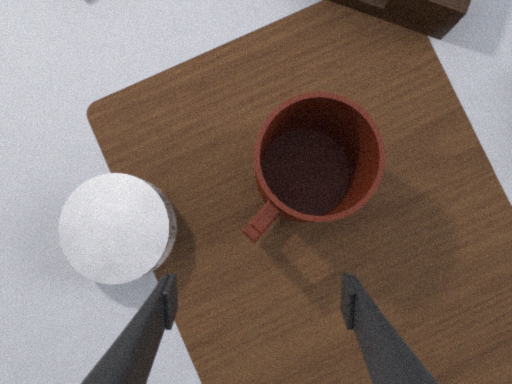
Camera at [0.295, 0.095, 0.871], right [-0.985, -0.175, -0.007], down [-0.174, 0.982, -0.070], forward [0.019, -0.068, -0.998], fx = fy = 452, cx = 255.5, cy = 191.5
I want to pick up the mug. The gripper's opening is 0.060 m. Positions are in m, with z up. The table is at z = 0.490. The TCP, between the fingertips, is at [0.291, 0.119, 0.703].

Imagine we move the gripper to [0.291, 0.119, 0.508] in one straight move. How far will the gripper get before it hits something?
All the way

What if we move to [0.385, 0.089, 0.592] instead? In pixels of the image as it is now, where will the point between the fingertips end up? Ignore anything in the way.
[117, 189]

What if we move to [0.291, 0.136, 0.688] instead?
[251, 329]

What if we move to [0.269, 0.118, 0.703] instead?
[318, 299]
